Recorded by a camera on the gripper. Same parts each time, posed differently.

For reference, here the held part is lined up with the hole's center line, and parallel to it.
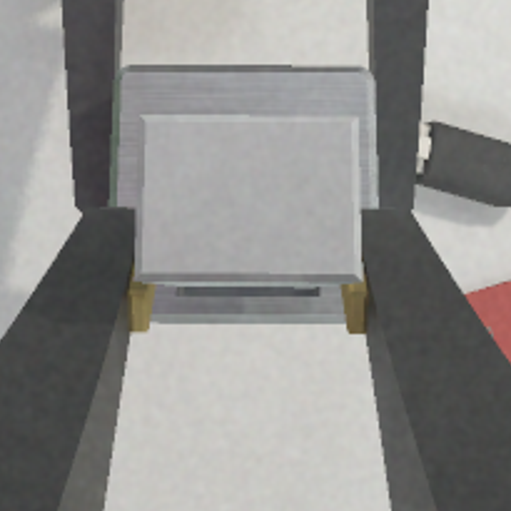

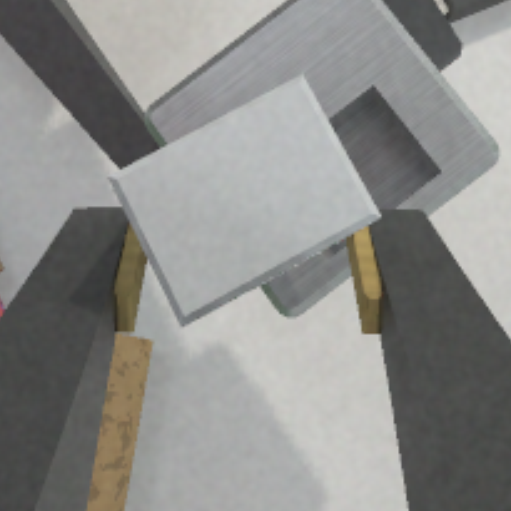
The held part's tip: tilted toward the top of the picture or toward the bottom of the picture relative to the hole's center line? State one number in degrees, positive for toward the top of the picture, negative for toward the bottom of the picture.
-4
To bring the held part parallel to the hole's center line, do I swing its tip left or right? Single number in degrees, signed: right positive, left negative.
+7
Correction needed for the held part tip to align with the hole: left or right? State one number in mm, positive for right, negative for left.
+14.4
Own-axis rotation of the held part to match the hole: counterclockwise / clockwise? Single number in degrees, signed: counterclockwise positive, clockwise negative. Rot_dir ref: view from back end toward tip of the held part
+9
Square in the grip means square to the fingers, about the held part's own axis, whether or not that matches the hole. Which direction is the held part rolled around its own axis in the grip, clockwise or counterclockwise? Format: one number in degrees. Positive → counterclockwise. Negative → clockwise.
+28
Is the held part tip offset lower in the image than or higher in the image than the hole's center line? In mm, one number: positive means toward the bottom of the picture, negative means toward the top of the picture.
+9.1
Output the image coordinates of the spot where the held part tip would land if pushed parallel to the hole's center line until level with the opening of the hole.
(250, 236)
